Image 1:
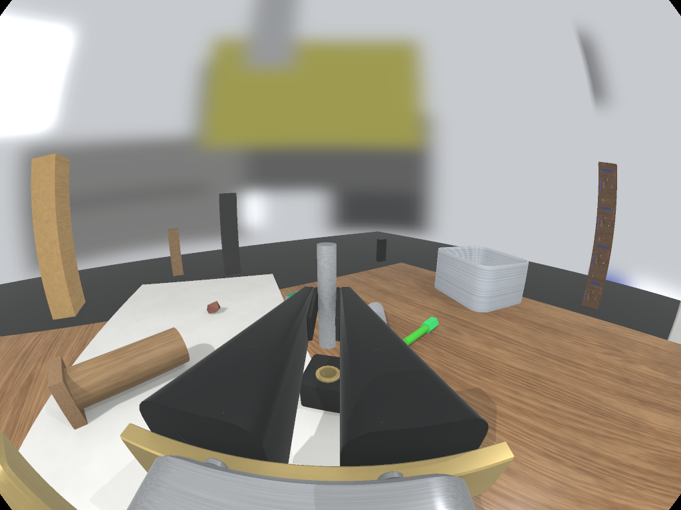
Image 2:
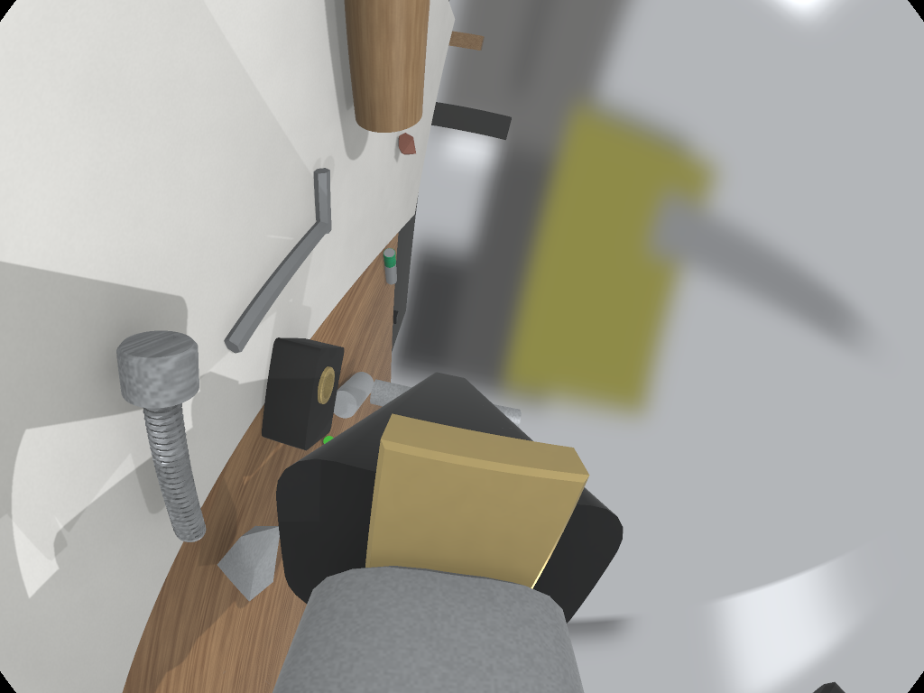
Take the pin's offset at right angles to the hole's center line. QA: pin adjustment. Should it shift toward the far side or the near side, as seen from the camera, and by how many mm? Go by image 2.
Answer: Near side, 5 mm

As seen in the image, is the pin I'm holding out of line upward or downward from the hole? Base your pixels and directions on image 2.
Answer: upward

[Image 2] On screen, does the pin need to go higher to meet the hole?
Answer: No
